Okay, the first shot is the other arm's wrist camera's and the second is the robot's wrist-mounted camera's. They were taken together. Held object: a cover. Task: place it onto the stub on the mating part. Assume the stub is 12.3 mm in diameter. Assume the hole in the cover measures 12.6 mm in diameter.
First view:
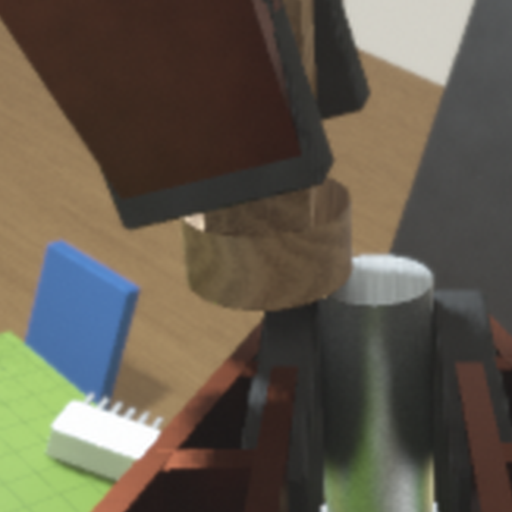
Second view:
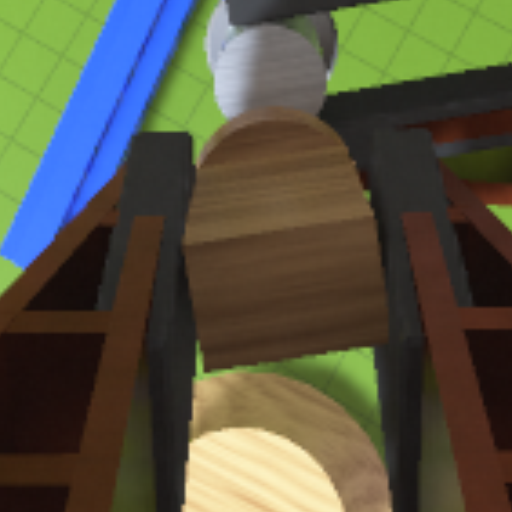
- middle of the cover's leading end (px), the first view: (269, 271)
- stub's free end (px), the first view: (375, 279)
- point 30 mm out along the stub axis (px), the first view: (369, 2)
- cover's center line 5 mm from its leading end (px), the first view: (267, 229)
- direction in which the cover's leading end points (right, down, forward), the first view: [0.02, 0.93, 0.36]
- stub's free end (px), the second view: (270, 82)
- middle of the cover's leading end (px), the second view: (274, 188)
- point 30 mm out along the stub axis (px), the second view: (267, 136)
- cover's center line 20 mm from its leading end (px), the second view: (281, 238)
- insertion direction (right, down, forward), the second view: [0.03, -0.08, 1.00]
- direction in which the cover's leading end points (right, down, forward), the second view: [-0.01, -0.07, 1.00]
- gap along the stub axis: 0 mm
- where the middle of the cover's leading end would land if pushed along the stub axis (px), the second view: (274, 187)
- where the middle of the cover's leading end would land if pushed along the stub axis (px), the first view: (269, 275)

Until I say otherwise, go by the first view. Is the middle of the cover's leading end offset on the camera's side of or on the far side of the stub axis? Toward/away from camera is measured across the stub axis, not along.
far side

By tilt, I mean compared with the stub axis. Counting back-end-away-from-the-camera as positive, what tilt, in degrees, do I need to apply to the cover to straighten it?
2 degrees

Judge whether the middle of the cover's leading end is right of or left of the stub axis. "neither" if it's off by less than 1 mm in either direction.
left

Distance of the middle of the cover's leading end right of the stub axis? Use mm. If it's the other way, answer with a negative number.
-11
